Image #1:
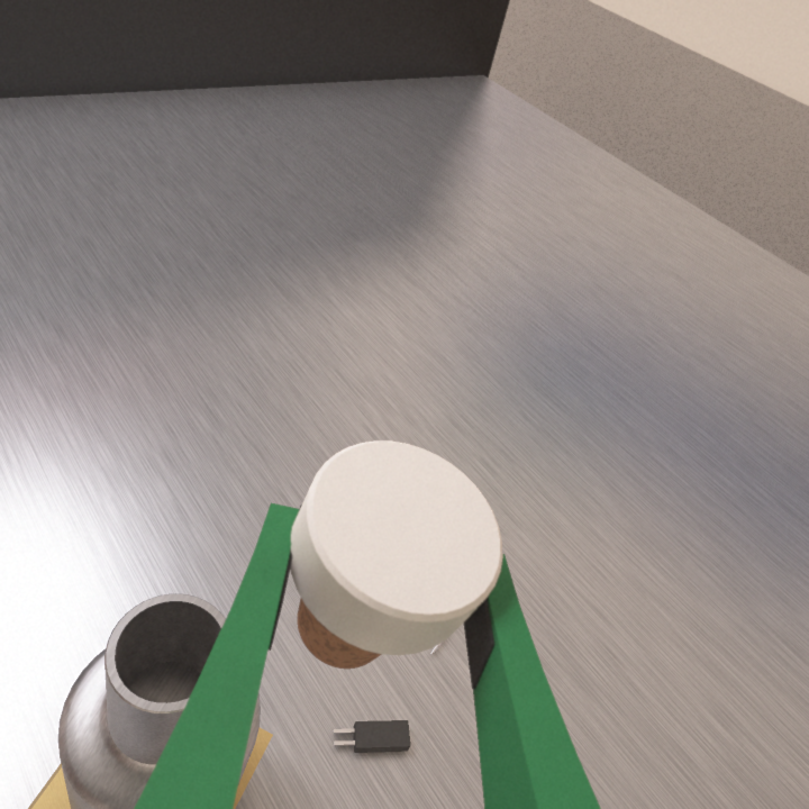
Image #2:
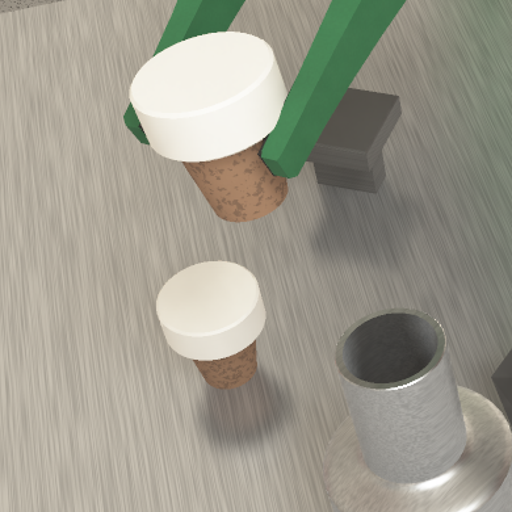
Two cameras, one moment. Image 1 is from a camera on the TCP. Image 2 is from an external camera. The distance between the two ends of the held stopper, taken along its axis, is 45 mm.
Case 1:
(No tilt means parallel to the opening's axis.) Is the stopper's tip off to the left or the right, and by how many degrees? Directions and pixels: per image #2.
The right, 3.2°

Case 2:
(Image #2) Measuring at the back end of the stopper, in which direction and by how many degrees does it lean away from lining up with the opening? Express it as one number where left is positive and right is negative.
+3.2°

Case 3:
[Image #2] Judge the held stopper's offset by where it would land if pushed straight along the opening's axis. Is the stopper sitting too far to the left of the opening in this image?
Yes

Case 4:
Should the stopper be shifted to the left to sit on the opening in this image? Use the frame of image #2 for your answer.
No

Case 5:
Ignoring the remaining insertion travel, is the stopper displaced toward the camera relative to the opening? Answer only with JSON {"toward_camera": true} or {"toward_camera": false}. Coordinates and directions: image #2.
{"toward_camera": false}

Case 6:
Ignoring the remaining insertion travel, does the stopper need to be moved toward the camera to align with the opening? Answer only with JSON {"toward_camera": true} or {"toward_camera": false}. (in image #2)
{"toward_camera": true}

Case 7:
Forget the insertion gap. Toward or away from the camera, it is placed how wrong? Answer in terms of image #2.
Too far away from the camera

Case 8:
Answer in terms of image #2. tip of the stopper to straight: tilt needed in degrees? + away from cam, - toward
+2.4°
